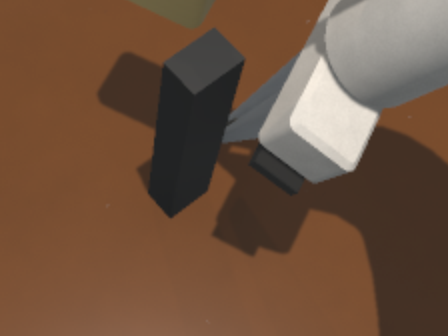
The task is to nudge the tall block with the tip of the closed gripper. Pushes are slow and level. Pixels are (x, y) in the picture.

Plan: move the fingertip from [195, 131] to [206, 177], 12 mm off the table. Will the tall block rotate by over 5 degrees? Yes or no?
Yes
